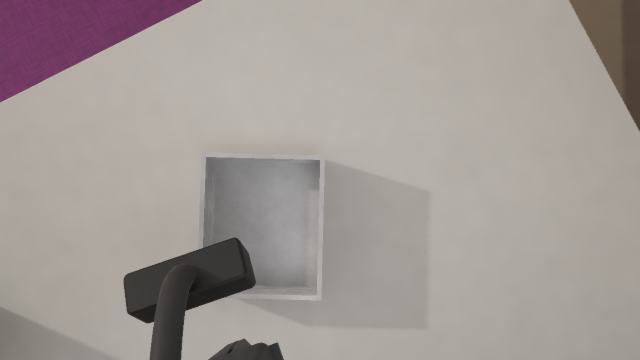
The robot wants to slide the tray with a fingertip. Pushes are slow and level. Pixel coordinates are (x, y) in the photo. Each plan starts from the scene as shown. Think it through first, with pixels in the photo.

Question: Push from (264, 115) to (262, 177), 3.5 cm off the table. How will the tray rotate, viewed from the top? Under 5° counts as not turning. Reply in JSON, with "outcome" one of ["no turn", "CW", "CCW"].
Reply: Center of mass: (264, 224)
Looking along the push, its line passes 0.1 cm right of the center of mass.
That leaves almost no lever to turn it.
Answer: {"outcome": "no turn"}

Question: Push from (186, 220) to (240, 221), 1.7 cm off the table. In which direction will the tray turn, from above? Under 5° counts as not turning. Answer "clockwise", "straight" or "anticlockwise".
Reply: Center of mass: (264, 224)
Looking along the push, its line passes 0.2 cm left of the center of mass.
That leaves almost no lever to turn it.
Answer: straight

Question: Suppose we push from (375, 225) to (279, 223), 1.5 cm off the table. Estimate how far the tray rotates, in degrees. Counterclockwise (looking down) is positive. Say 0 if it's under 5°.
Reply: Center of mass: (264, 224)
Looking along the push, its line passes 0.1 cm right of the center of mass.
That leaves almost no lever to turn it.
Answer: 0

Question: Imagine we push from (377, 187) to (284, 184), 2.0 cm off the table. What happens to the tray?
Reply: Center of mass: (264, 224)
Looking along the push, its line passes 3.6 cm right of the center of mass.
Pushing on the right turns it counterclockwise.
Answer: It slides, and turns counterclockwise by about 25° (seen from above).

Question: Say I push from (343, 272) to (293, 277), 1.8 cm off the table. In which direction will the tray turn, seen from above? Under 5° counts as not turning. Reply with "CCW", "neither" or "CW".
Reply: Center of mass: (264, 224)
Looking along the push, its line passes 5.0 cm left of the center of mass.
Pushing on the left turns it clockwise.
Answer: CW

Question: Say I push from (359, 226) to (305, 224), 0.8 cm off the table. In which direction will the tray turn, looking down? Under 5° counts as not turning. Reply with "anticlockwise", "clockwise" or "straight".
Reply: Center of mass: (264, 224)
The line of the push goes through the center of mass.
That leaves almost no lever to turn it.
Answer: straight
